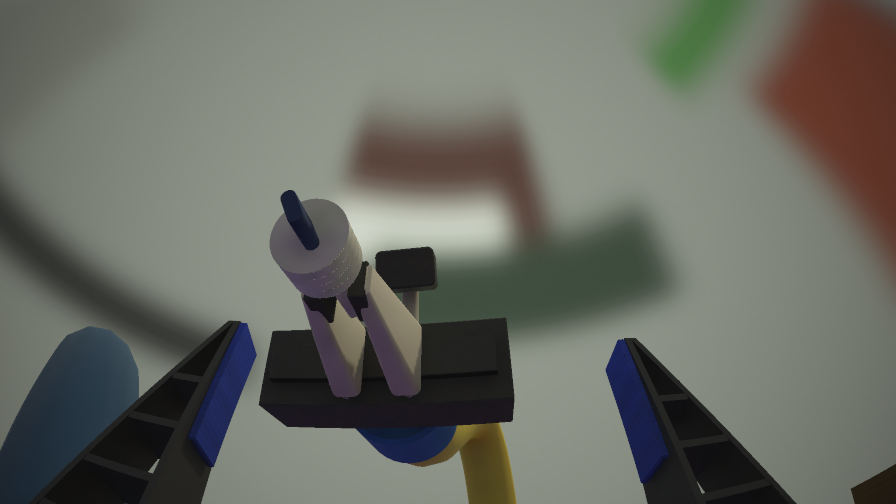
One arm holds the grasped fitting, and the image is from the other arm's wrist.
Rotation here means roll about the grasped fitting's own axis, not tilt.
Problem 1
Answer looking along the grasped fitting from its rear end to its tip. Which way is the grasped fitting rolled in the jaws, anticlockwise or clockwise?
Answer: Clockwise
